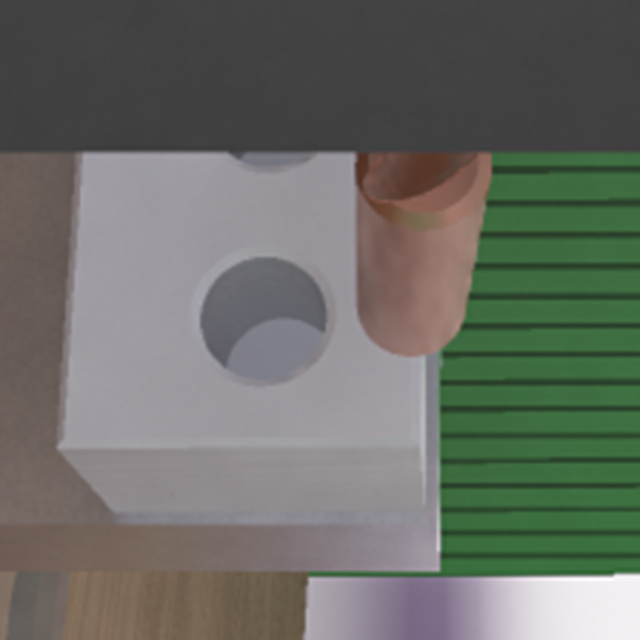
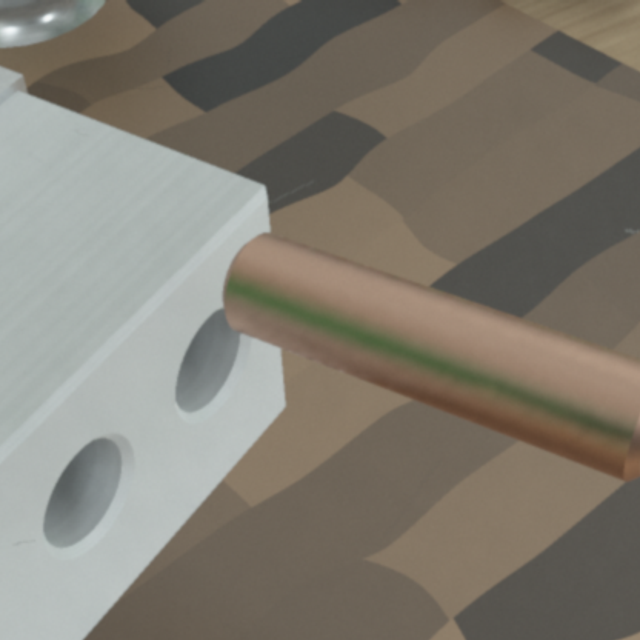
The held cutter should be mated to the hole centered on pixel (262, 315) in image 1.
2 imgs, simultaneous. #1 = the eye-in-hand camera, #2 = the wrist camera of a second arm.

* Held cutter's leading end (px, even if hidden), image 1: [410, 306]
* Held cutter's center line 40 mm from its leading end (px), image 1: [421, 187]
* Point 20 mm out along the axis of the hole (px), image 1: [244, 260]
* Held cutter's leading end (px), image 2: [246, 279]
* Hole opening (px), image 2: [214, 364]
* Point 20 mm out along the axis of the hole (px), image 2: [356, 429]
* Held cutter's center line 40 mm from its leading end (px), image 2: [588, 404]
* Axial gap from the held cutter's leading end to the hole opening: 6 mm
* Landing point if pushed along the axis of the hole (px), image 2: [203, 261]
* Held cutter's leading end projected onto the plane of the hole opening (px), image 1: [411, 320]

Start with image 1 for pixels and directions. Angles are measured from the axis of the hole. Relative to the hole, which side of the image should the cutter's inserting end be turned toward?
Right

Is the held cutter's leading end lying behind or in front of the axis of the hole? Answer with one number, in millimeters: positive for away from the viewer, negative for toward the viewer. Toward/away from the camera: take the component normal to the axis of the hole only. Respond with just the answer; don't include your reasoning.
-4

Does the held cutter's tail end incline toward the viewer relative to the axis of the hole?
Yes

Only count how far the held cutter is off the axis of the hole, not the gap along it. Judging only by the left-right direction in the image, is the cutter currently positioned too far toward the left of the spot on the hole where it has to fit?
No

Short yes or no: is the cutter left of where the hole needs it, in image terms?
No
